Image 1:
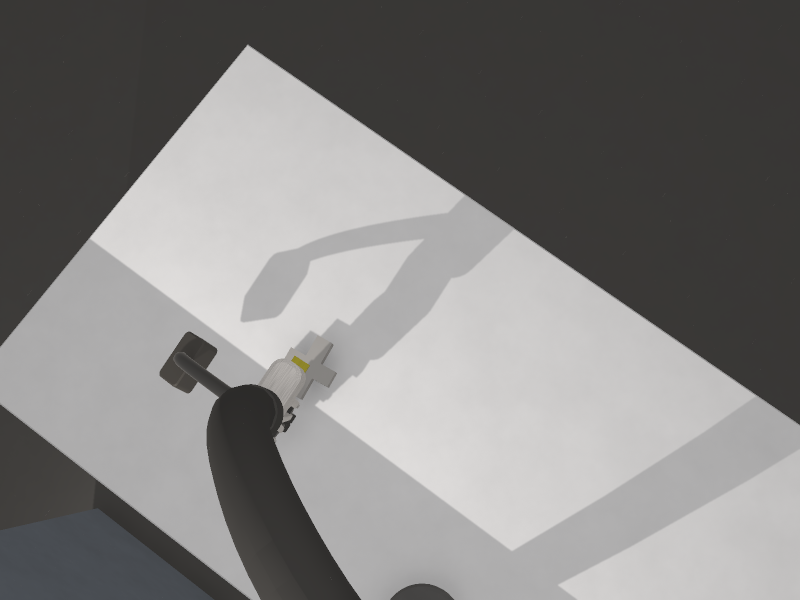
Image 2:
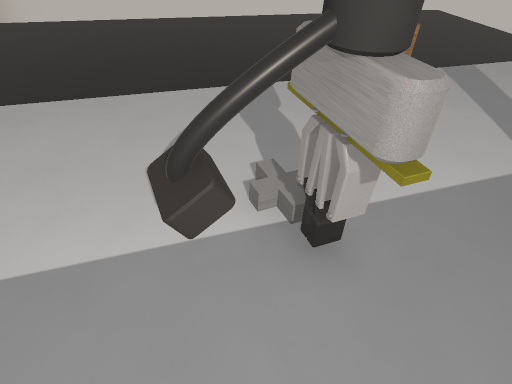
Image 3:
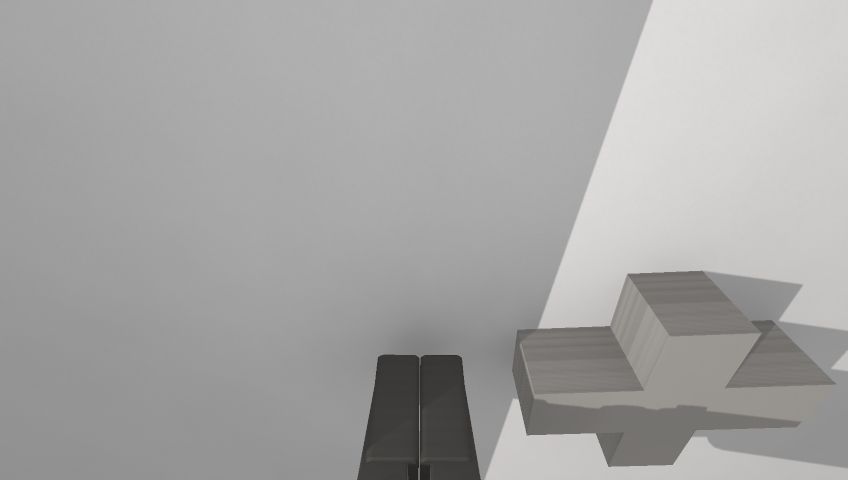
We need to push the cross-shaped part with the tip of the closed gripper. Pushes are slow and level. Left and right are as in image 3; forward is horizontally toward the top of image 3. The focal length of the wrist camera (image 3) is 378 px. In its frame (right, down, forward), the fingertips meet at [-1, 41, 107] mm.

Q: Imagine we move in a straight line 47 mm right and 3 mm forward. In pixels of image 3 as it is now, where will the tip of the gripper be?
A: [587, 378]

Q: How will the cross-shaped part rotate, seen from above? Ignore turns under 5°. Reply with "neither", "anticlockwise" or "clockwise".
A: neither
